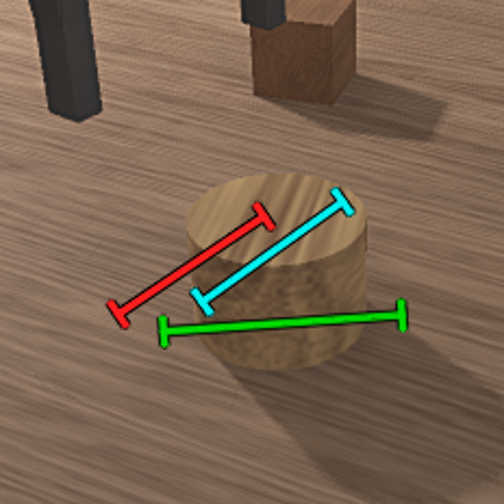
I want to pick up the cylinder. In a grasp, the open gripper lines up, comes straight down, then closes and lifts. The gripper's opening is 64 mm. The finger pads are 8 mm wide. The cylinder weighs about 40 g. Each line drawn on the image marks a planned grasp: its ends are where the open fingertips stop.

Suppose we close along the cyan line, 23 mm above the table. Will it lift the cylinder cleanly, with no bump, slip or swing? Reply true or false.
true
